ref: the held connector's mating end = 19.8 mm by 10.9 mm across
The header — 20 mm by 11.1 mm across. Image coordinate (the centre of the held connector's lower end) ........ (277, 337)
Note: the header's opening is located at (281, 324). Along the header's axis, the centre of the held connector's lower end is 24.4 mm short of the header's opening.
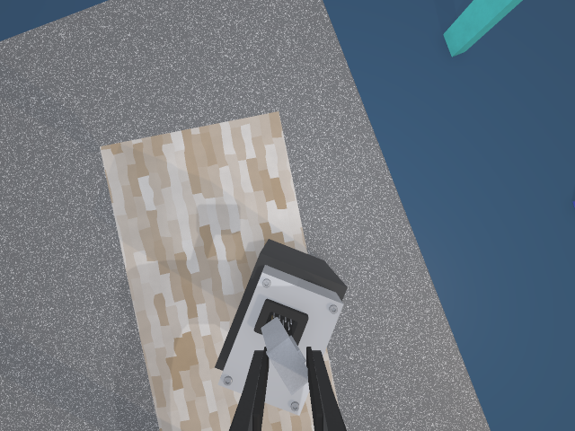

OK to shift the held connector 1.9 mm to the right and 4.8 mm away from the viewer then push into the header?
Not yet. Swing the held connector's rear end 12.0° to the left and 5.8° away from the viewer, pivoting on its leading end. Twist it 37.9° anticlockwise, as seen from its rear end. Then make that move, and push it straight in.

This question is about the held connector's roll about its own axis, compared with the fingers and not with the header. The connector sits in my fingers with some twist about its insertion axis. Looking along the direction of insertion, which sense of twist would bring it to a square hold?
Clockwise

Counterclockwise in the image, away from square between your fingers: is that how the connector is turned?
Yes
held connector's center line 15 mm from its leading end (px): (283, 350)
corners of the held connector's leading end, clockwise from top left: (260, 328), (277, 316), (294, 345), (278, 358)
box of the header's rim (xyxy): [264, 311, 298, 337]
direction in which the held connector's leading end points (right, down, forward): [-0.23, 0.09, 0.97]
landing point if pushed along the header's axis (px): (278, 317)
